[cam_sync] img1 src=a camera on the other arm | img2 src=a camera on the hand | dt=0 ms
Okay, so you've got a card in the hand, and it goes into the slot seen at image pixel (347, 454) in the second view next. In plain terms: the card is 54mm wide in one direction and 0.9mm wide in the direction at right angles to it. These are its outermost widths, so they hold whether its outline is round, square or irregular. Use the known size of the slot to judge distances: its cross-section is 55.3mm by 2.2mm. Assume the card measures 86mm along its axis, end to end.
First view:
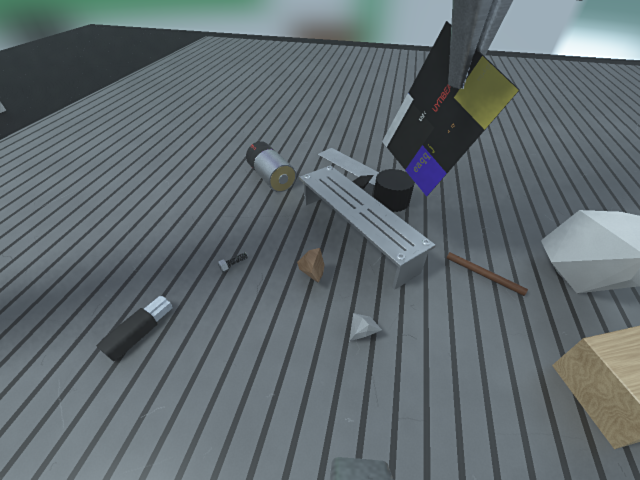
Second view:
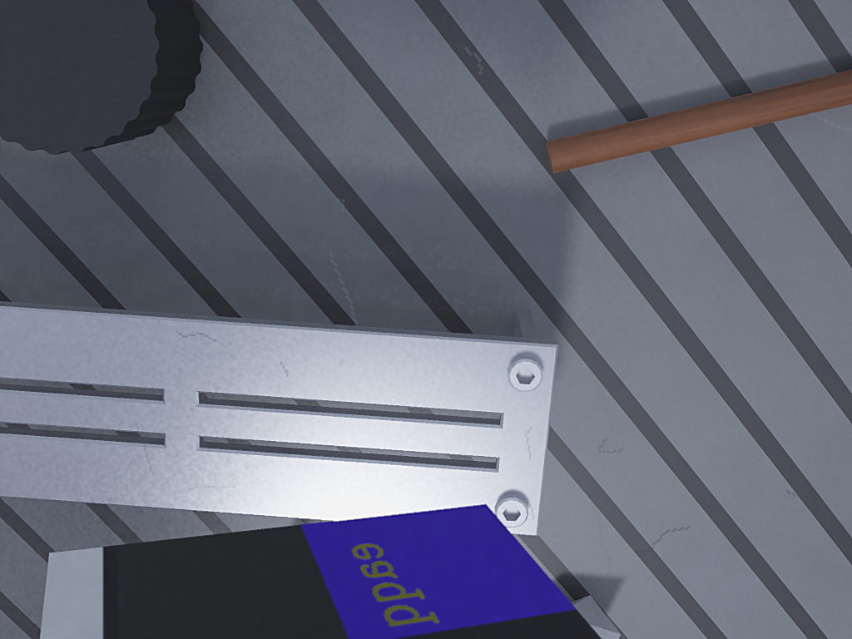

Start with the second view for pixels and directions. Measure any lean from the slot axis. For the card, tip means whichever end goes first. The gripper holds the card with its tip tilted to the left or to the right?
The tip is tilted to the left.
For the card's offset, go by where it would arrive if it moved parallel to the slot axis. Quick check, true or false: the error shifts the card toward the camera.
True
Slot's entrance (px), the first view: (381, 230)
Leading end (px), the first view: (403, 168)
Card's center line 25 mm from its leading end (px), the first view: (420, 143)
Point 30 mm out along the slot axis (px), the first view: (386, 200)
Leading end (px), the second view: (285, 528)
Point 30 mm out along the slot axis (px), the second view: (323, 538)
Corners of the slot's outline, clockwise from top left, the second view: (199, 437), (496, 459), (495, 470), (199, 448)
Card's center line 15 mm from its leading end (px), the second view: (310, 594)
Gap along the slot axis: 51.9 mm
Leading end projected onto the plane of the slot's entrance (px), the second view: (339, 382)
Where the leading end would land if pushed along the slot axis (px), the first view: (392, 222)
